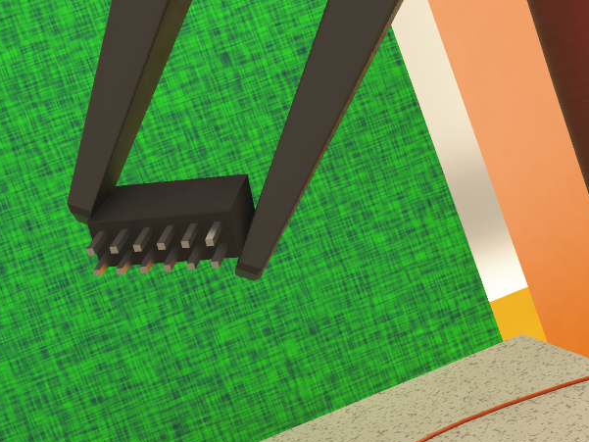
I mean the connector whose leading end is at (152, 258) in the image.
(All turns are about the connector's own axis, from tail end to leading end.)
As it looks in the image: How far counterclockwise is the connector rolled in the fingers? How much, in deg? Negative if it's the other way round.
26
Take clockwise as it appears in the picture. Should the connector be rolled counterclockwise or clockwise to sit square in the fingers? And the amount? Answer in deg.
Clockwise, 26°
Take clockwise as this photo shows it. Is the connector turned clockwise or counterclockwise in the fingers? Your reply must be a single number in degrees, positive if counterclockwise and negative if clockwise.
26
